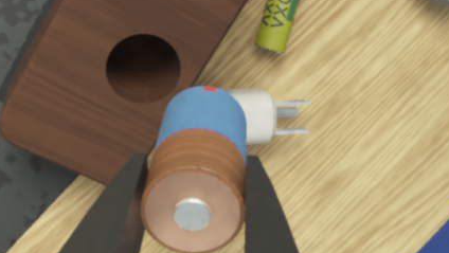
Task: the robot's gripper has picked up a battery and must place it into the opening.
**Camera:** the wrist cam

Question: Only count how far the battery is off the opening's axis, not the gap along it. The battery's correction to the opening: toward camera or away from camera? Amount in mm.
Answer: Toward camera, 6.0 mm.

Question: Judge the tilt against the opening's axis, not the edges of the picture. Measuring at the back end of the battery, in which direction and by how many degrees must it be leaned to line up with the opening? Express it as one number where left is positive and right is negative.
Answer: -11.1°

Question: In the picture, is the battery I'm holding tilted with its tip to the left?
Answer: No

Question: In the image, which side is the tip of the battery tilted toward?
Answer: Right

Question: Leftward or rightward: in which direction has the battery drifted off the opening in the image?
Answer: Rightward

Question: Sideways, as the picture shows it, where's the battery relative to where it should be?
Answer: Too far right
